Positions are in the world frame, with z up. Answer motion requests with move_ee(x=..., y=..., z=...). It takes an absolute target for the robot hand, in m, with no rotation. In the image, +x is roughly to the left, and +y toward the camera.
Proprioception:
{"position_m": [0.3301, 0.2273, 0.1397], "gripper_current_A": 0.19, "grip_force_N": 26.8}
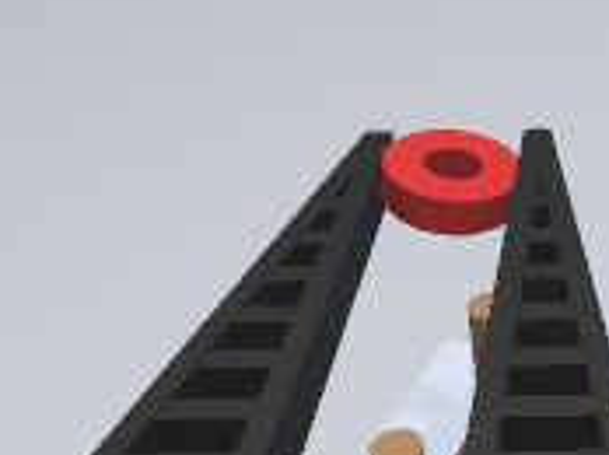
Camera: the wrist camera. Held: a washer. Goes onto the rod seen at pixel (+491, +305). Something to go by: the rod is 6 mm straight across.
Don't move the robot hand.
move_ee(x=0.3301, y=0.2273, z=0.1397)

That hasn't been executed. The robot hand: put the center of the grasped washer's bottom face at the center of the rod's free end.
move_ee(x=0.3249, y=0.2366, z=0.1289)
